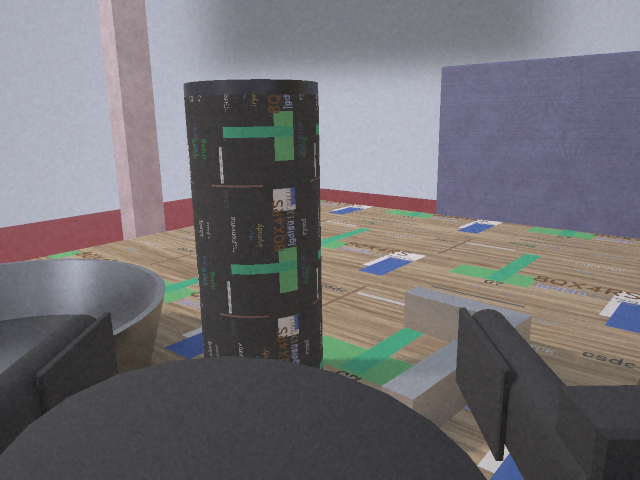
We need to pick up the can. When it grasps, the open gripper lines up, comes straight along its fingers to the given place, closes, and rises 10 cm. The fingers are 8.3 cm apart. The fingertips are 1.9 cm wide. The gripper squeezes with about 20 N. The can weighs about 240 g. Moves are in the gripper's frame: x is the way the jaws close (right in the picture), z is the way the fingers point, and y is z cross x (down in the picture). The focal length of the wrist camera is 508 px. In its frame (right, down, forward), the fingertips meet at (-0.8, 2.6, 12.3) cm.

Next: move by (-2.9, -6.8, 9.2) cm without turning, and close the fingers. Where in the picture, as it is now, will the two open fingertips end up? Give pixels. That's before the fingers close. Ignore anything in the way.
(117, 81) and (330, 77)

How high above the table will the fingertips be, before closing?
13.5 cm

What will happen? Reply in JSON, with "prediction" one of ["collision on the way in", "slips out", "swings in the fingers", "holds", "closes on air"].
{"prediction": "holds"}
